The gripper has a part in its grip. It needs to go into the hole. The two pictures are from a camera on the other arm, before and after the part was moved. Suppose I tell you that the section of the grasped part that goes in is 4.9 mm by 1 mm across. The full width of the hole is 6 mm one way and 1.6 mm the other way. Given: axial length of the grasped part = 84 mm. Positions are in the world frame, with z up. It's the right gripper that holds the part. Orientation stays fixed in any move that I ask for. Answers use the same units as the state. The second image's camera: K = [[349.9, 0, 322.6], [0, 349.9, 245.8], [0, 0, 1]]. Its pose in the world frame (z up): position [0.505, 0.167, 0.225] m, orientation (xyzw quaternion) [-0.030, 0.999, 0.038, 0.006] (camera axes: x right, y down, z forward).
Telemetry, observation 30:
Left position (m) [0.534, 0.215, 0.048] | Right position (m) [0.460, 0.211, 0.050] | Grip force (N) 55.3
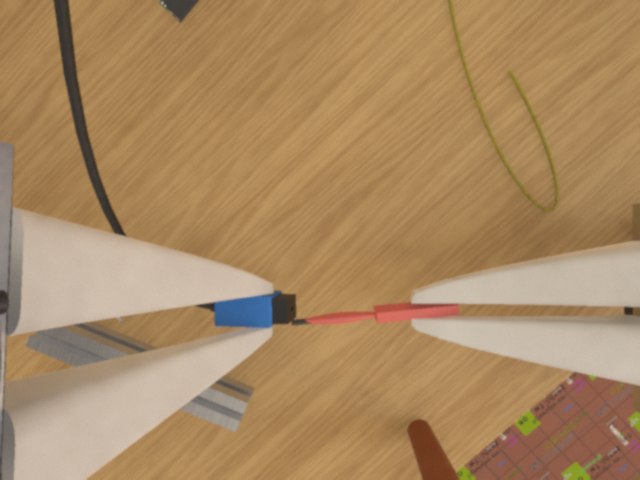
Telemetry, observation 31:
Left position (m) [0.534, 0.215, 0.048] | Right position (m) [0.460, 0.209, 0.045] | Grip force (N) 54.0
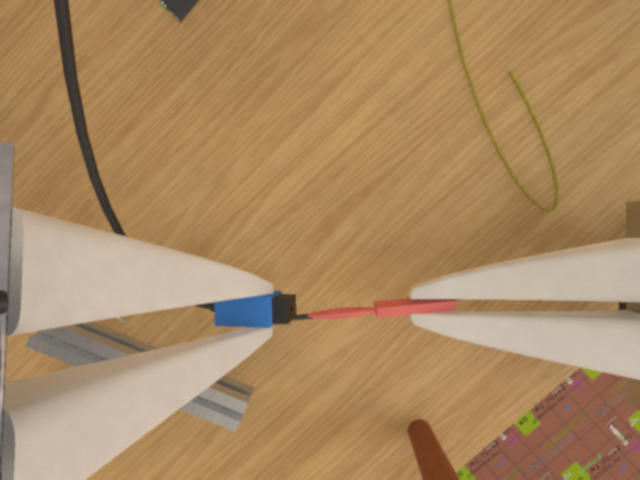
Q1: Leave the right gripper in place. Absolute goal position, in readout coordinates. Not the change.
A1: [0.460, 0.209, 0.045]
